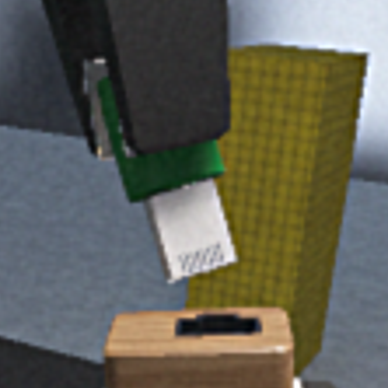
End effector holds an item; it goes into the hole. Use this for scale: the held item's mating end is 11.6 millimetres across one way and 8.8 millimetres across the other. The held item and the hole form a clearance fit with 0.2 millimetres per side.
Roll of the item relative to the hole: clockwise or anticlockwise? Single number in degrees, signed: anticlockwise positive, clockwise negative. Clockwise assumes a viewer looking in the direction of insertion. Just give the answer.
+18
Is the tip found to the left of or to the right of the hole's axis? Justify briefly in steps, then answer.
Tip at [200, 272], hole at [217, 326]
Gap along the axis ≈ 5.4 mm
Pushed straight in, it lands at [202, 301]
Its miss has a component of 14.9 px to the left
Scale that way ≈ 5.85 px/mm
Offset = 14.9 / 5.85 = 2.5 mm
Answer: left
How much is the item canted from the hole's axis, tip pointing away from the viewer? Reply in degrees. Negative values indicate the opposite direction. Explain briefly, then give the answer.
If it were straight, the item would be seen about 74° from end-on
It's seen about 88° from end-on
Its back end leans 88 - 74 = 14° away from the viewer, so its tip points toward the viewer
Answer: -14
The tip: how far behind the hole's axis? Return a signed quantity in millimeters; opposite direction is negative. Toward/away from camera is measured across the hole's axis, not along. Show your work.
Tip at [200, 272], hole at [217, 326]
Gap along the axis ≈ 5.4 mm
Pushed straight in, it lands at [202, 301]
Its miss has a component of 25.7 px away from the viewer
Scale that way ≈ 1.85 px/mm
Offset = 25.7 / 1.85 = 13.9 mm
Answer: +13.9
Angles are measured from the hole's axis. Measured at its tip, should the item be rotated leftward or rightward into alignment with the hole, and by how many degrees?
Leftward, 14°
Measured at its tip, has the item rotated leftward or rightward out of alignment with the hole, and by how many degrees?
Rightward, 14°
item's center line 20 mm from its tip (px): [168, 161]
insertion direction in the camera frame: [0.08, 0.92, 0.38]
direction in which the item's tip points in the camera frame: [0.29, 0.95, 0.12]
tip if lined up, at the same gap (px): [216, 294]
